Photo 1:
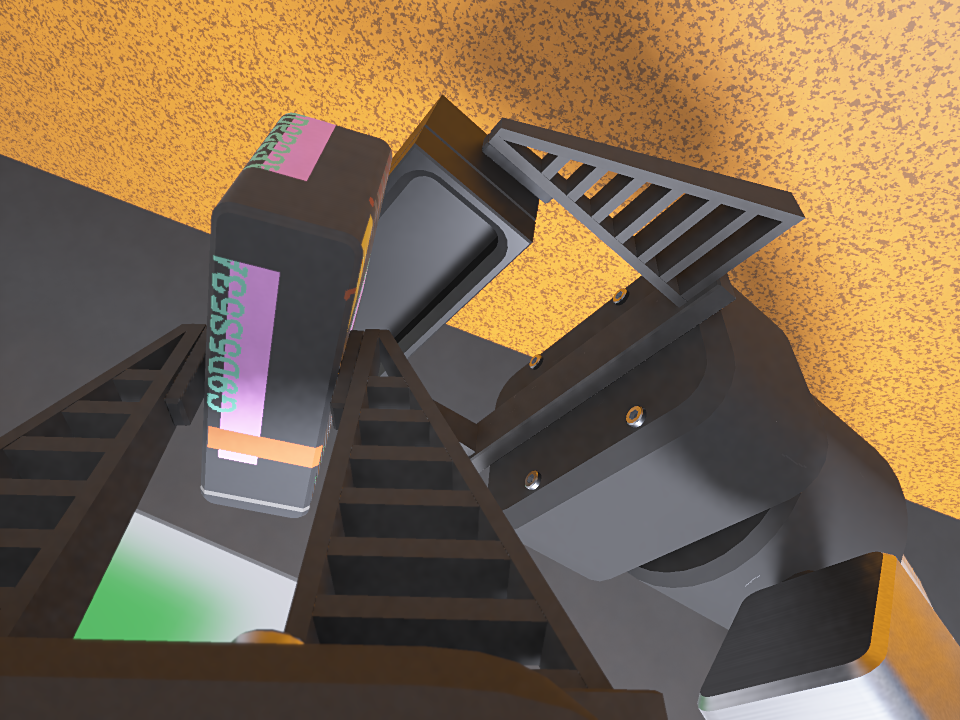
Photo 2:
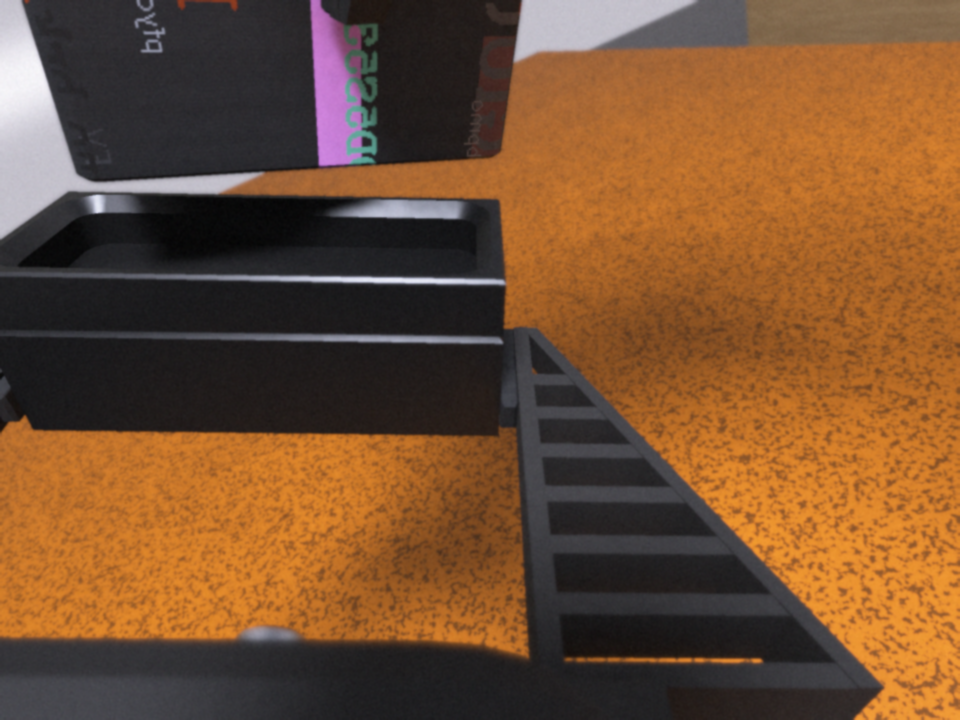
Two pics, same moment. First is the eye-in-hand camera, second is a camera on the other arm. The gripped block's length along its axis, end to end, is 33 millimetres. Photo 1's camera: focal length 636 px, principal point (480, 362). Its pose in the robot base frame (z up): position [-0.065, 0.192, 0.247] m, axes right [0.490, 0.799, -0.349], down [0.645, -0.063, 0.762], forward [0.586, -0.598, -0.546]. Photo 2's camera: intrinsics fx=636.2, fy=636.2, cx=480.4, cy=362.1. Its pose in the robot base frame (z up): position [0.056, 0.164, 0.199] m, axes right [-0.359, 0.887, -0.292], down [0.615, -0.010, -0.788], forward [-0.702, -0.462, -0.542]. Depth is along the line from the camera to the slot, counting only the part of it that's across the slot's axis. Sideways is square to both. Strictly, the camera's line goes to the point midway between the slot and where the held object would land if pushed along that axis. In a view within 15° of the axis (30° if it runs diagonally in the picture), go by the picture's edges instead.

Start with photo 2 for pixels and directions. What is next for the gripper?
Tilt the gripped block's tail end 4° left and 7° away from the camera, pivoting on its leading end. Twist it 23° clockwise, as seen from its tail end. Move the gripped block 7.9 mm left and 11.5 mm towards the camera. Then guide it straight in.
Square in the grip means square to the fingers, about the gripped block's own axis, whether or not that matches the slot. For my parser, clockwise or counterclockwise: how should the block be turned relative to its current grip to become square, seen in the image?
counterclockwise
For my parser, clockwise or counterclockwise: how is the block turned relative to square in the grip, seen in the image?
clockwise
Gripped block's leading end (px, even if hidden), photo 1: (314, 275)
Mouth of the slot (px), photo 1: (372, 306)
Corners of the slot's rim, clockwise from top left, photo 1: (418, 173), (504, 243), (338, 403), (265, 357)
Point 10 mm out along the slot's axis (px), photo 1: (358, 336)
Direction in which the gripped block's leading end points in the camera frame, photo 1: [0.01, -0.64, 0.77]
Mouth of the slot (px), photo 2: (260, 230)
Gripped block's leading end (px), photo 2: (303, 145)
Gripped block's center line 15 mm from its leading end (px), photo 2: (296, 36)
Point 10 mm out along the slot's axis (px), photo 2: (246, 158)
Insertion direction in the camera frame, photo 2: [-0.02, 0.81, 0.59]
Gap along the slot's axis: 7.7 mm
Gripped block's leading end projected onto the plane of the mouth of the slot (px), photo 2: (310, 195)
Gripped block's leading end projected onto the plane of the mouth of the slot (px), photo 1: (328, 254)
